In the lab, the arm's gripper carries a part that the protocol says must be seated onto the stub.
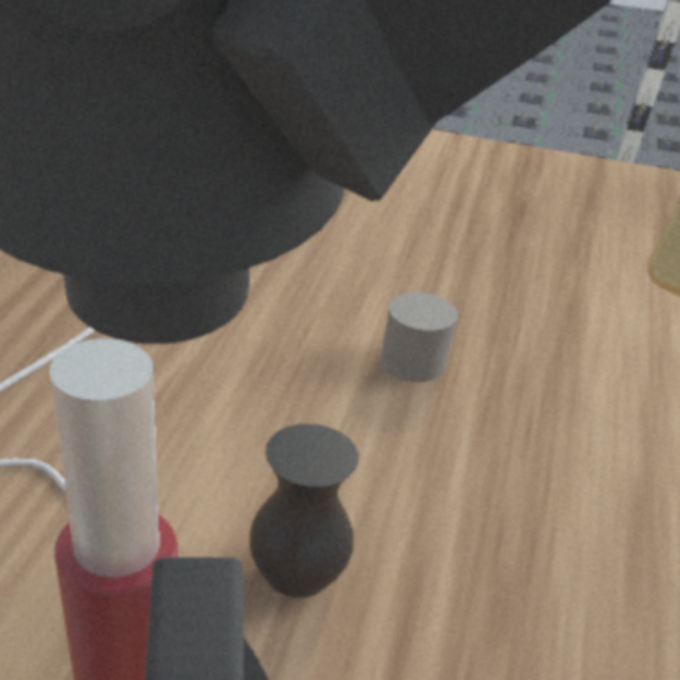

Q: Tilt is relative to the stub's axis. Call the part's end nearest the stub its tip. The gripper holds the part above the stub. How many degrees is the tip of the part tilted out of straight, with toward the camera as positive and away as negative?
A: -5°
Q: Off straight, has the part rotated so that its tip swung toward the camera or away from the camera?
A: Away from the camera
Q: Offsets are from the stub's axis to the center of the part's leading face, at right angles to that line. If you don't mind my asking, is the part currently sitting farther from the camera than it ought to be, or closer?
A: closer
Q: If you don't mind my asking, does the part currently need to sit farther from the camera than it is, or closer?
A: farther
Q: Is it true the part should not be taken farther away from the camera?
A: No
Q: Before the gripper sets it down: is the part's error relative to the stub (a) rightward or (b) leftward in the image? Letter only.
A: a
